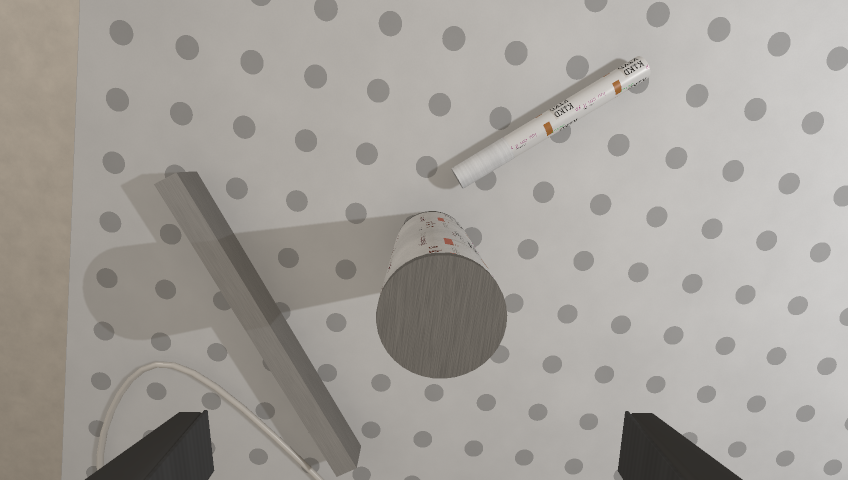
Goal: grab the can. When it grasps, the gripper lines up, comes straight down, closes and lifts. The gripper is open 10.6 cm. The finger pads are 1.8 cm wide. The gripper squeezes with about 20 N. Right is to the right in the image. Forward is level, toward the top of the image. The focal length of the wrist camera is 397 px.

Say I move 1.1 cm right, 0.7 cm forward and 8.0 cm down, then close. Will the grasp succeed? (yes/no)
yes
